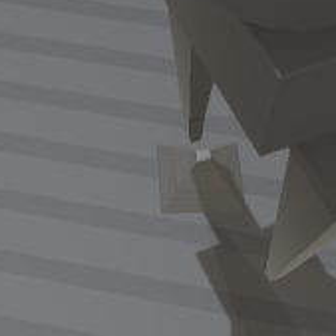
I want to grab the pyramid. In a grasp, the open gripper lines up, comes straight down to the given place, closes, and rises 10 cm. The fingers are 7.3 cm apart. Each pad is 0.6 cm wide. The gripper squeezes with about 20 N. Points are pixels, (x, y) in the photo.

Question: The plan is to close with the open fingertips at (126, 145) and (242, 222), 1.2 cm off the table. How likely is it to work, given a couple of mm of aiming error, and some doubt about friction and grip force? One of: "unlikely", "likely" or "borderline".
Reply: unlikely
